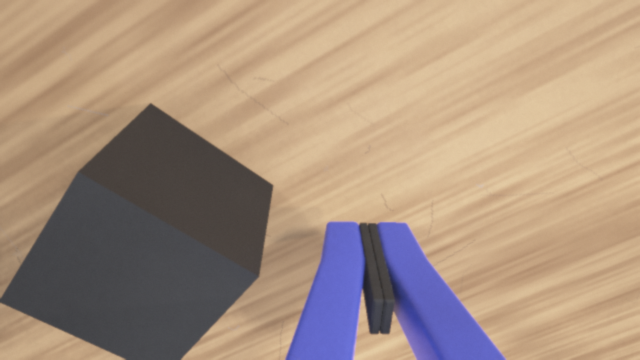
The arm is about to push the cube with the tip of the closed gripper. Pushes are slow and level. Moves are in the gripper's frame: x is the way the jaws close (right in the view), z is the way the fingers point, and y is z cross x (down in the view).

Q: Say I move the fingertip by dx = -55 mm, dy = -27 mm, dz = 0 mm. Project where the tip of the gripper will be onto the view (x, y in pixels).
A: (157, 148)

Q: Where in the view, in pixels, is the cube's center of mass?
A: (157, 234)

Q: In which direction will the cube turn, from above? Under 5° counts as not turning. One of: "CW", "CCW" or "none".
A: CCW
